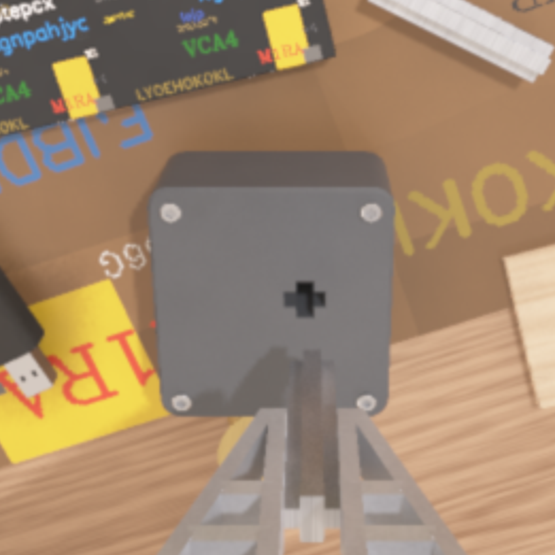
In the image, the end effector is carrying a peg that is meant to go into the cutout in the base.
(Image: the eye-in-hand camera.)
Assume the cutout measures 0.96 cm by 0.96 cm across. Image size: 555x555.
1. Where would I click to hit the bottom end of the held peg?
(312,368)
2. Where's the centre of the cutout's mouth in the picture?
(304,300)
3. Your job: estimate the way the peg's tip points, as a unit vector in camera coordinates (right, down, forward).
[0.00, -0.33, 0.94]
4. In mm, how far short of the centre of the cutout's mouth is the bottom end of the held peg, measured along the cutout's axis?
19.9 mm
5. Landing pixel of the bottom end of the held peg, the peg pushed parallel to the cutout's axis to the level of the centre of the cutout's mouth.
(312,320)
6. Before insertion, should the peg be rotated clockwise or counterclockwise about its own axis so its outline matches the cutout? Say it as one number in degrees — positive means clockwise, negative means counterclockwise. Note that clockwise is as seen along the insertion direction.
0
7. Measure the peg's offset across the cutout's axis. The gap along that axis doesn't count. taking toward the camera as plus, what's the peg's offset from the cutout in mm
-5.4 mm
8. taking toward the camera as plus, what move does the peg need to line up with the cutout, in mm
+5.4 mm
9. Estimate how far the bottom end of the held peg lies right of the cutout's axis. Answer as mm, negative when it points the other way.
1.7
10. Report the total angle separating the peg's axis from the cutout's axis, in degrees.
0°
